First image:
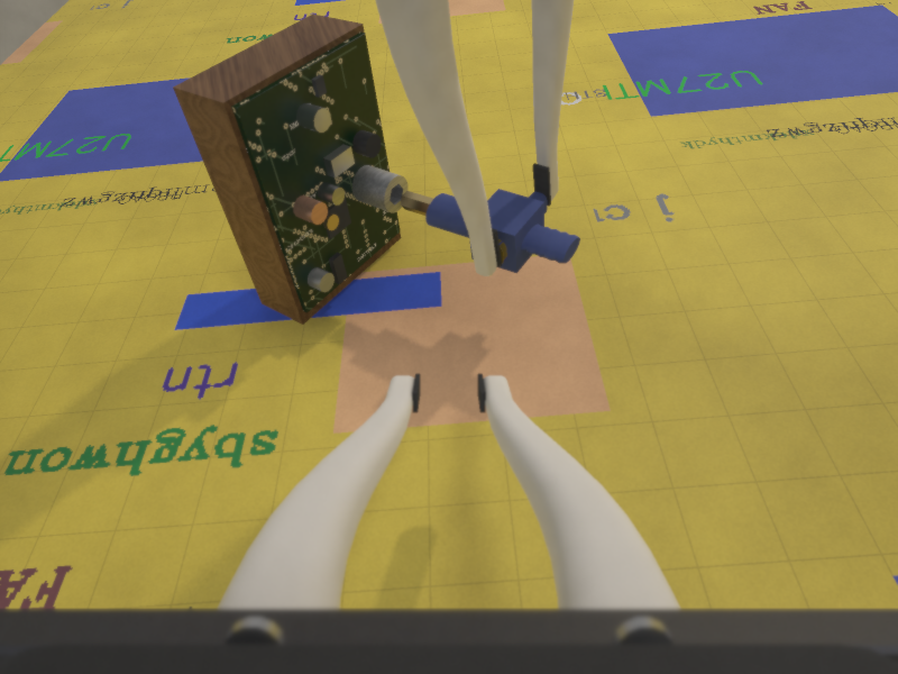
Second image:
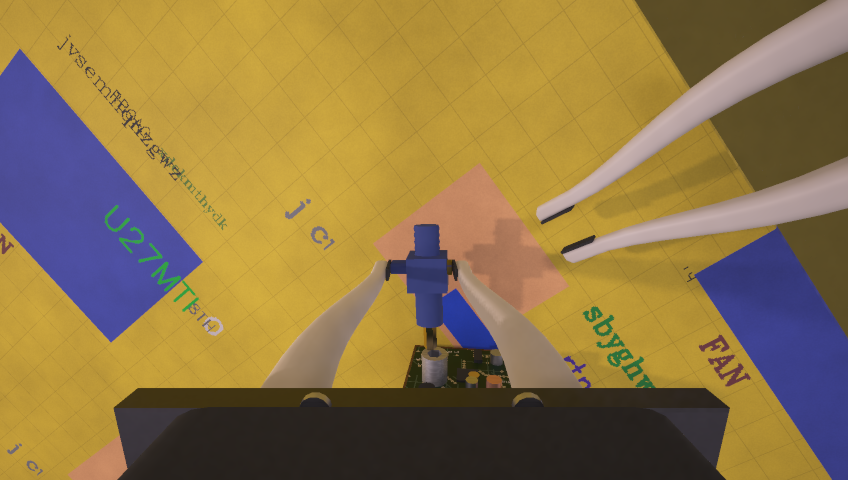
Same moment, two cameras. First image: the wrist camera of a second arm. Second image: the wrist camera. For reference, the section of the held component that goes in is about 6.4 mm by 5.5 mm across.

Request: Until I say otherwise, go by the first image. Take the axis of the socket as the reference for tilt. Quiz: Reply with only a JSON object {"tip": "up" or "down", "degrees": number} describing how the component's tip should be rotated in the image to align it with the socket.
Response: {"tip": "up", "degrees": 2}

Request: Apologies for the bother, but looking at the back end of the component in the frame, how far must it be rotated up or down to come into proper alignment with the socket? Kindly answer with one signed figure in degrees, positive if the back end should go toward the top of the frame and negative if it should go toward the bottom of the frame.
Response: -2°

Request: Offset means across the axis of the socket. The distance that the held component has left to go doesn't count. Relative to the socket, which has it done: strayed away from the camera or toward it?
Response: away

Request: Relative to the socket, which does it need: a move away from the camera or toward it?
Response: toward
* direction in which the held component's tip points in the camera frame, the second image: [0.04, 0.97, 0.24]
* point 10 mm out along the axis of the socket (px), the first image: [420, 202]
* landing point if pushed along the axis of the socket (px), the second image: [430, 349]
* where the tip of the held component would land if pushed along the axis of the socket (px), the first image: [402, 198]
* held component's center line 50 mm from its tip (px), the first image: [536, 239]
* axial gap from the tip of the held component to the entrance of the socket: 1.5 mm
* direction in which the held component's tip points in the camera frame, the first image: [-0.83, -0.34, 0.45]
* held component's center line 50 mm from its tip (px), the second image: [427, 250]
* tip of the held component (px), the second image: [430, 347]
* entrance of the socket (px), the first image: [396, 194]

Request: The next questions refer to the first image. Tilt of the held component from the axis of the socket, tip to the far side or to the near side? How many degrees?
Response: near side, 1°

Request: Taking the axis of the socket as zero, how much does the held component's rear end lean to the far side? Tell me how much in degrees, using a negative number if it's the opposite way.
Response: +1
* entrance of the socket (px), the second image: [434, 353]
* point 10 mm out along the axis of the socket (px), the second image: [434, 334]
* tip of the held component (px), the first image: [405, 199]
